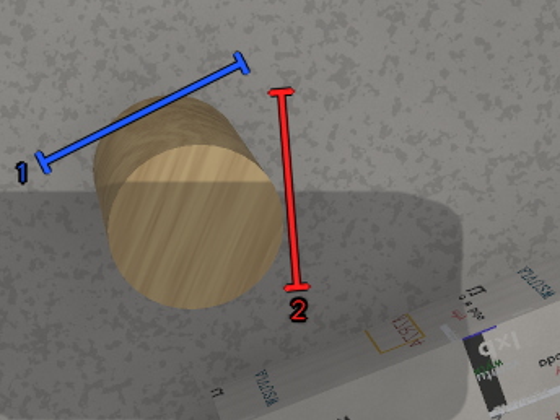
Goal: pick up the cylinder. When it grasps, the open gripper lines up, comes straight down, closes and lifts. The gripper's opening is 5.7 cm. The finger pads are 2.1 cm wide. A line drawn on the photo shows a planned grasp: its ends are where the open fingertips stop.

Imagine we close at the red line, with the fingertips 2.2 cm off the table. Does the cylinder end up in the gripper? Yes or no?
No
